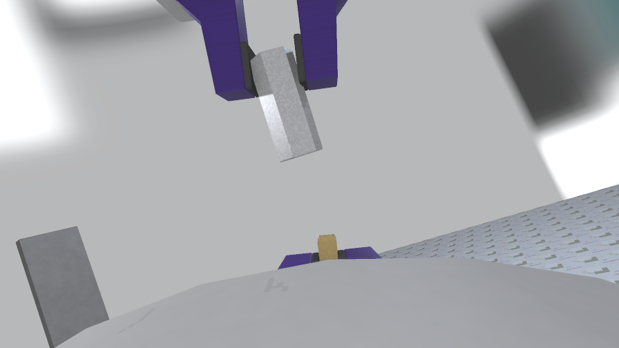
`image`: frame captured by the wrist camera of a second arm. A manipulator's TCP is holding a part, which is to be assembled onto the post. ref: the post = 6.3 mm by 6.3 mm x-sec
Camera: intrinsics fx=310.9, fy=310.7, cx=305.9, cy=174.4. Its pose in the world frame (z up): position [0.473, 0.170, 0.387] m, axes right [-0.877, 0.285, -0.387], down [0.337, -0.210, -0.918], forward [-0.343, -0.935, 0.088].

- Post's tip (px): (326, 235)
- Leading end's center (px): (301, 155)
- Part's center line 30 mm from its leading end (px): (273, 65)
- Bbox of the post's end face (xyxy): [318, 233, 334, 238]
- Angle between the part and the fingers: 11°
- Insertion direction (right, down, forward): [0.11, 0.99, -0.01]
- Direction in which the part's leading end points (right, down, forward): [0.30, 0.95, 0.05]
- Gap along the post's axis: 28 mm
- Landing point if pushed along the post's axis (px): (311, 241)
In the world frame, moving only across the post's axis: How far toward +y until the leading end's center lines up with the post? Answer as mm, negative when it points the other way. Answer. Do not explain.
-5
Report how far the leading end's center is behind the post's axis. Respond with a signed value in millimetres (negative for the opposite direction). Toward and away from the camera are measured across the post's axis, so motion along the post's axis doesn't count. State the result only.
-8
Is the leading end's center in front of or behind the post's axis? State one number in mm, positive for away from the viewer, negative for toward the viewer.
-8
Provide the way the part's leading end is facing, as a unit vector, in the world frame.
[0.04, -0.16, -0.99]
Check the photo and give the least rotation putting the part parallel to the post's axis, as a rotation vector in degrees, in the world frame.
[0, -11, 2]
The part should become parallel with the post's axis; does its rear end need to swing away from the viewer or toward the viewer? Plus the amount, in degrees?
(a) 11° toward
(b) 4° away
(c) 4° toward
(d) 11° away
b
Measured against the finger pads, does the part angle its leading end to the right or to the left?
Right
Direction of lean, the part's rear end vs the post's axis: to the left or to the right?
Left
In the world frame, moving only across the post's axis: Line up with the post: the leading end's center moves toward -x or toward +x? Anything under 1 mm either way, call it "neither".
-x
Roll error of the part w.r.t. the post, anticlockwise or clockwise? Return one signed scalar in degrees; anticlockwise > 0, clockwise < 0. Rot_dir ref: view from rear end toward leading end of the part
-16
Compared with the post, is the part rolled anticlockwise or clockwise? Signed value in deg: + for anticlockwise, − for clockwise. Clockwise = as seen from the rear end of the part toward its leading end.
-16
